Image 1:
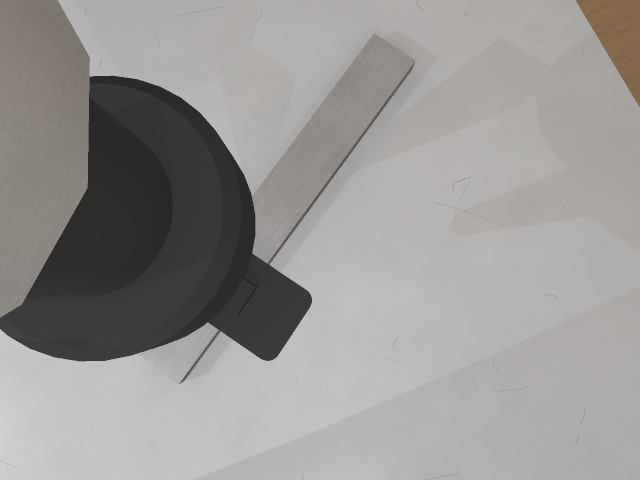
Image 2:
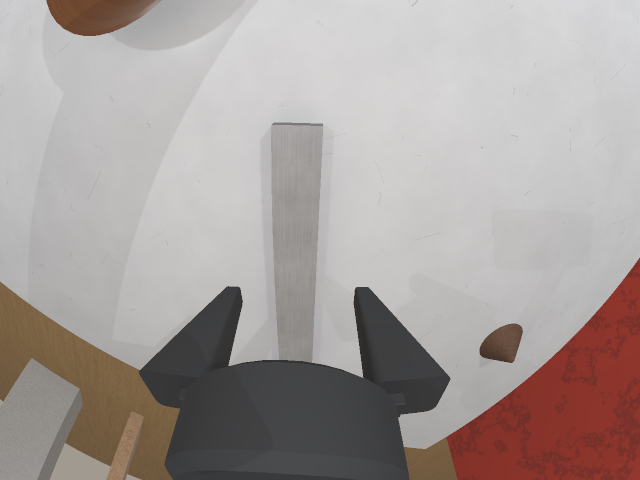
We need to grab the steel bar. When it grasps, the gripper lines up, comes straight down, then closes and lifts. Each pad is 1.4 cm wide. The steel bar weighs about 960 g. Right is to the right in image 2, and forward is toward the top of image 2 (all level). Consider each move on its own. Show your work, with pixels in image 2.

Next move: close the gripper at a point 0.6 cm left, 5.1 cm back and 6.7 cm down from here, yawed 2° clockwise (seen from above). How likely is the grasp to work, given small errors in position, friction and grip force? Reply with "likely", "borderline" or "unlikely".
Open fingertips: (258, 290) and (334, 293)
Their height above the table: 1.9 cm
Way in: clear.
Between the pads: nothing. They close 0.6 cm short of it.
Answer: unlikely

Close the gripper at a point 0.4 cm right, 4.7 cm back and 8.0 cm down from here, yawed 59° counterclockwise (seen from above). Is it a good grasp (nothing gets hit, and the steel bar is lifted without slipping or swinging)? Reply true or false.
Open fingertips: (290, 302) and (328, 251)
Their height above the table: 0.6 cm
Way in: a finger hits the steel bar at (284, 306).
Answer: false

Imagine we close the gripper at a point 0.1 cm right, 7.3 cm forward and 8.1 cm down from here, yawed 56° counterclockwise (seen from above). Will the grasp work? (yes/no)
Open fingertips: (277, 173) and (327, 98)
Their height above the table: 0.5 cm
Way in: a finger hits the steel bar at (279, 185).
Answer: no

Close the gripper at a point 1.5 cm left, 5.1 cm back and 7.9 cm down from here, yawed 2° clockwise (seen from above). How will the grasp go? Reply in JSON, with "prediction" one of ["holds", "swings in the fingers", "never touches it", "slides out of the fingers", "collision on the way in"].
Open fingertips: (250, 282) and (323, 284)
Their height above the table: 0.7 cm
Way in: clear.
The fingers overlap it by 0.6 cm from their tips.
Width at the pads: 3.4 cm
Once gripped, the pads press on it head-on.
Weight: about 960 g
Center of mass: (295, 283), 0.1 cm horizontally from the middle of where it's gripped
The pads can hold that.
Answer: {"prediction": "holds"}

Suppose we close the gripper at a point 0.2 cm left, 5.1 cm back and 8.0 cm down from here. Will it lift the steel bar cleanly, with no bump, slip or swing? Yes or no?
Open fingertips: (265, 282) and (338, 282)
Their height above the table: 0.6 cm
Way in: clear.
The fingers overlap it by 0.7 cm from their tips.
Width at the pads: 3.4 cm
Once gripped, the pads press on it head-on.
Weight: about 960 g
Center of mass: (295, 283), 0.0 cm horizontally from the middle of where it's gripped
The pads can hold that.
Answer: Yes

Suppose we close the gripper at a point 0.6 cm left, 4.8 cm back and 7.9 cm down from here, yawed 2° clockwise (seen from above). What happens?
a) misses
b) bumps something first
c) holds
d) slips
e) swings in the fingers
Open fingertips: (259, 279) and (333, 281)
Their height above the table: 0.7 cm
Way in: clear.
The fingers overlap it by 0.6 cm from their tips.
Width at the pads: 3.4 cm
Once gripped, the pads press on it head-on.
Weight: about 960 g
Center of mass: (295, 283), 0.3 cm horizontally from the middle of where it's gripped
The pads can hold that.
Answer: c
